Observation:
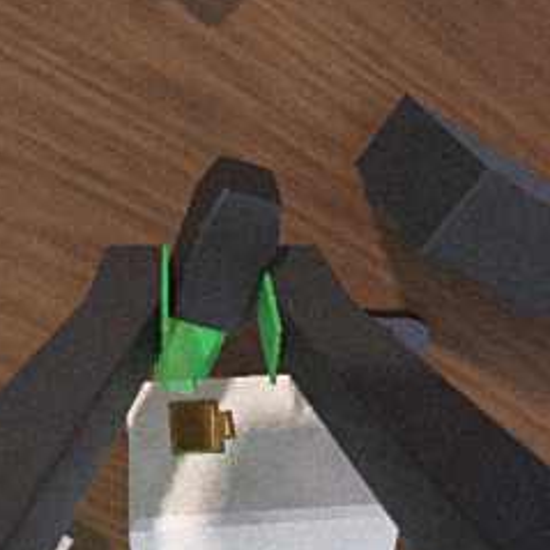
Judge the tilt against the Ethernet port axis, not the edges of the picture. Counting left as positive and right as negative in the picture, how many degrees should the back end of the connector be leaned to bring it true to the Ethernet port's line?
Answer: 19°
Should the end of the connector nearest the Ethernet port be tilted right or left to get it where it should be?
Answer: right
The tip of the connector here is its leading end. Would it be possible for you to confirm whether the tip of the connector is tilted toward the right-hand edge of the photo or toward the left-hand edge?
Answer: It is tilted toward the left-hand edge.
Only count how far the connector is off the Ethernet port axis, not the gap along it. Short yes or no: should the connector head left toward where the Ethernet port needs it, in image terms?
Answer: No
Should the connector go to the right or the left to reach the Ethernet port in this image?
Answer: The right
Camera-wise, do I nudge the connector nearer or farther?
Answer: nearer
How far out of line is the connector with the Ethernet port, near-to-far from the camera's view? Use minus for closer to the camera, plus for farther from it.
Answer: +4.1 mm
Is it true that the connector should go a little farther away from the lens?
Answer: No
